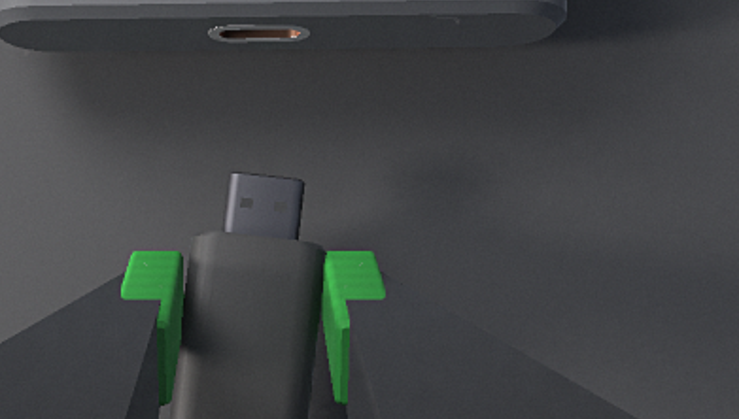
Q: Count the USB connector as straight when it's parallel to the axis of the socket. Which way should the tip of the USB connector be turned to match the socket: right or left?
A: Left
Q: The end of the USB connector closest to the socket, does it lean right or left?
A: It leans right.
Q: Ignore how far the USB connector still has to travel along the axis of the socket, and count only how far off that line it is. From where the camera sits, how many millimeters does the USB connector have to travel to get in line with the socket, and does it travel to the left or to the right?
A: 0.9 mm, to the left
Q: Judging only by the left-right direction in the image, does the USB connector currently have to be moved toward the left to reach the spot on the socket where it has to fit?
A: Yes
